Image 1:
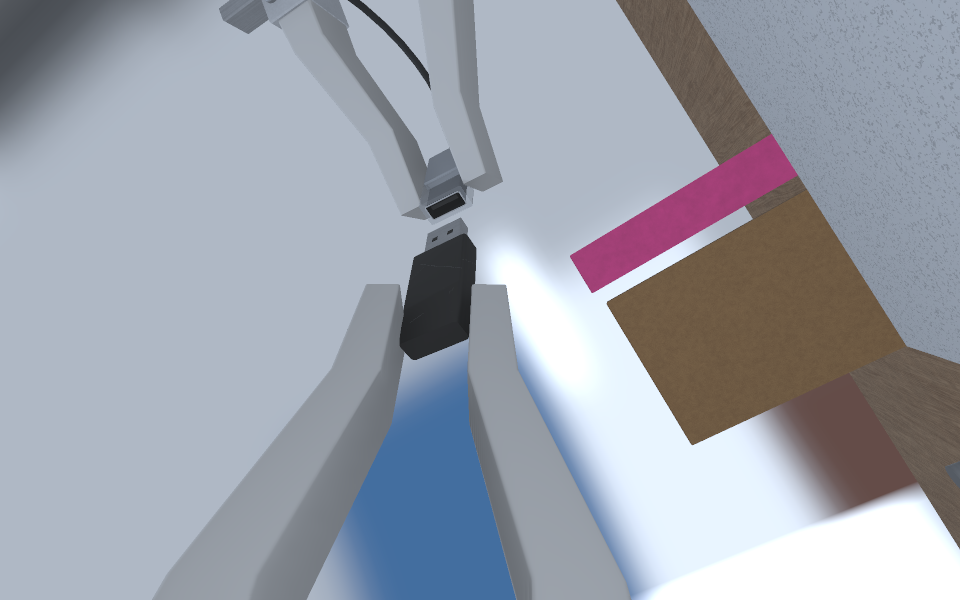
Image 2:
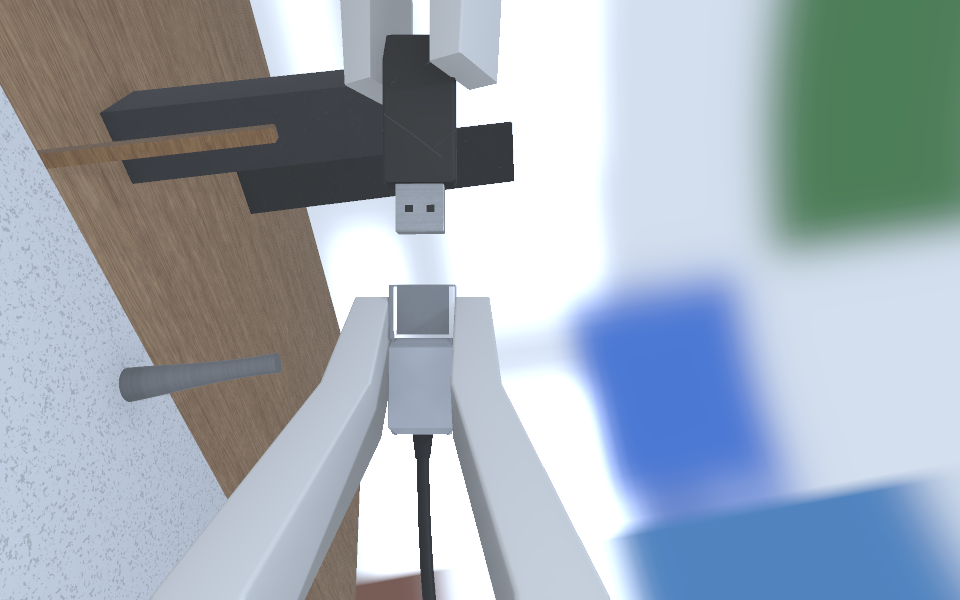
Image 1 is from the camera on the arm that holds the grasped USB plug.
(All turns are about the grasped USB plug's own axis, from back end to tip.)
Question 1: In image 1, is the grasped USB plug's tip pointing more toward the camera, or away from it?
away
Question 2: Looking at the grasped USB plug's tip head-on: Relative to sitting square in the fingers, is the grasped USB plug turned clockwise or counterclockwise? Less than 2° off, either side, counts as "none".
clockwise
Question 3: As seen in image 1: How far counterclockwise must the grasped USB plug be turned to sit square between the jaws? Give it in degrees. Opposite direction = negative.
-29
